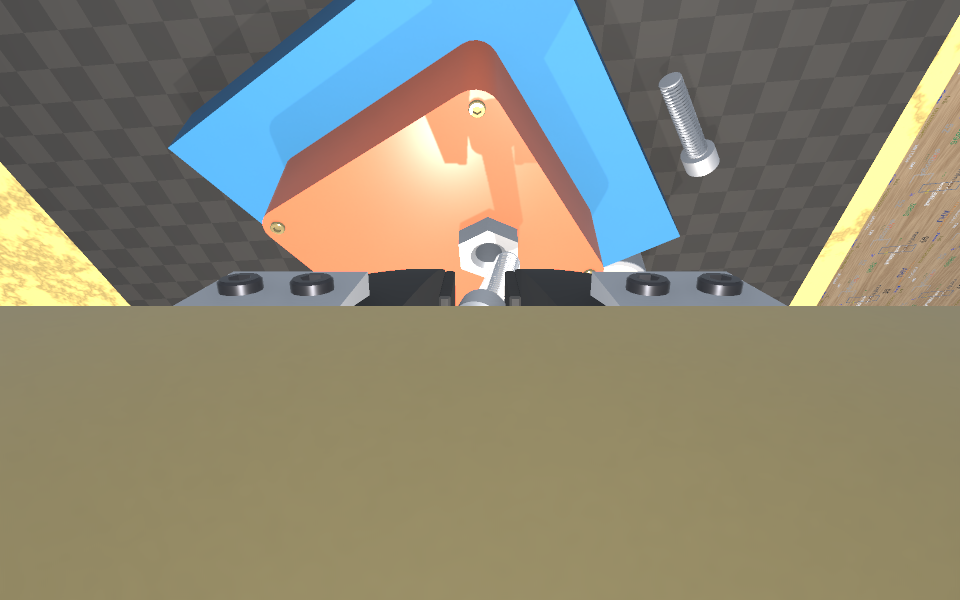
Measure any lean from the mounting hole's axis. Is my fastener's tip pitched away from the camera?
Yes.

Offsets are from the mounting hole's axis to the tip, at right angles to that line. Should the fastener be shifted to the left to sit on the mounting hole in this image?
Yes

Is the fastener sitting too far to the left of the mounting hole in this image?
No

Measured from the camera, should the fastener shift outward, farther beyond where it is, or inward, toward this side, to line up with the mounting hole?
Outward

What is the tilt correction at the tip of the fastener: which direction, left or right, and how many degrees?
Left, 12°
